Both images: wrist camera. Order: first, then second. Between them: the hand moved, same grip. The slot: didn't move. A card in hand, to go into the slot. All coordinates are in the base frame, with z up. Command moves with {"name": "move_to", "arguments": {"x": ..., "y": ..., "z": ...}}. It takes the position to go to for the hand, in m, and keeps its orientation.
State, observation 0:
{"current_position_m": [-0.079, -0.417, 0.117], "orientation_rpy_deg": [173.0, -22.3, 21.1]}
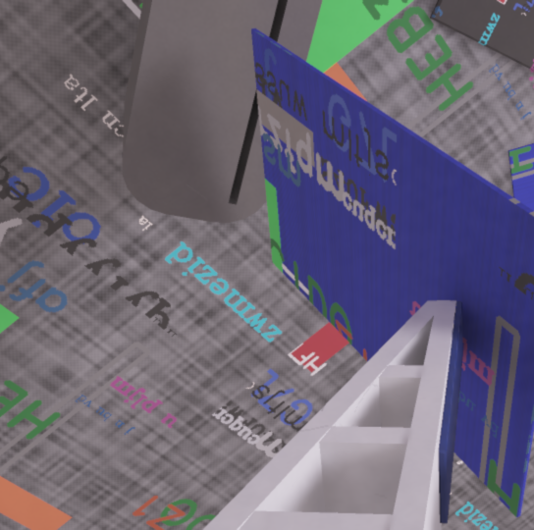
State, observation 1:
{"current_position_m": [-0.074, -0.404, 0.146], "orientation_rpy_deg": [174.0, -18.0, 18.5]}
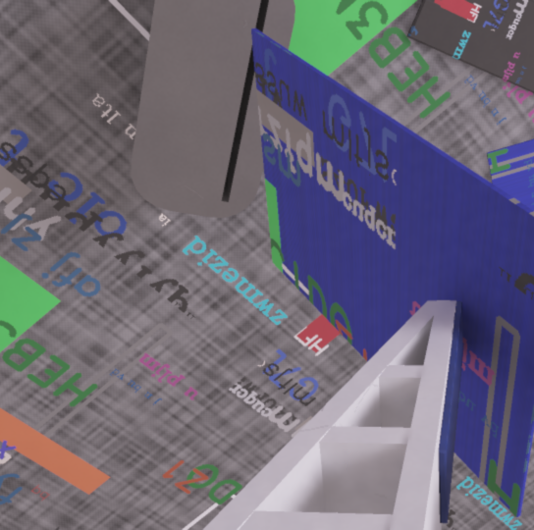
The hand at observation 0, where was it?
[-0.079, -0.417, 0.117]
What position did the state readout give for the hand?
[-0.074, -0.404, 0.146]
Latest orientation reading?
[174.0, -18.0, 18.5]
